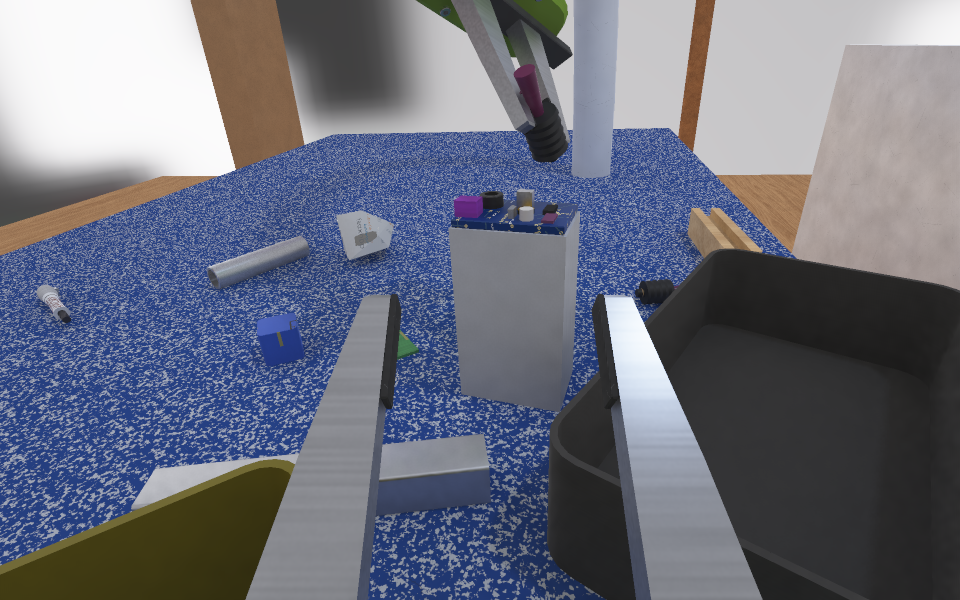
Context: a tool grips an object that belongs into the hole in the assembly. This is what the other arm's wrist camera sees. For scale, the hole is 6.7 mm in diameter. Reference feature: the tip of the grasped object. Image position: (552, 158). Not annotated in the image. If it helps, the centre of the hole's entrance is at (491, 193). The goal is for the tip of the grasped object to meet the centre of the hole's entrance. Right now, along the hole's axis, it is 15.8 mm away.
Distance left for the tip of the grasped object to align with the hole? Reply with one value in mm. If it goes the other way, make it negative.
28.1
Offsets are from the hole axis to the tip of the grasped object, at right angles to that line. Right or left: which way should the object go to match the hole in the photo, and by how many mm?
Left, 28.1 mm
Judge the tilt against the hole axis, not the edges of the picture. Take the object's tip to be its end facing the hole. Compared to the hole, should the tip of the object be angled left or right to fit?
Left.
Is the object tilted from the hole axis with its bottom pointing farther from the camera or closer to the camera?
farther
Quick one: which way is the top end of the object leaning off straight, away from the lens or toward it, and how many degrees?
Toward the lens, 25°
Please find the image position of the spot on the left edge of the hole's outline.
(484, 193)
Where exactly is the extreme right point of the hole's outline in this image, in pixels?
(498, 193)
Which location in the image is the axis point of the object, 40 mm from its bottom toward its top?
(526, 77)
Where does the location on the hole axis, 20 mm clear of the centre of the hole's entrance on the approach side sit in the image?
(489, 150)
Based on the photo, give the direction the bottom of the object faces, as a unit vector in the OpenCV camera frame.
[0.36, 0.58, 0.73]
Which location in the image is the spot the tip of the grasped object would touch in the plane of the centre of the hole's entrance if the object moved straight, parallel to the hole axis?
(551, 192)
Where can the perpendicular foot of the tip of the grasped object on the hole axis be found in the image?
(490, 159)
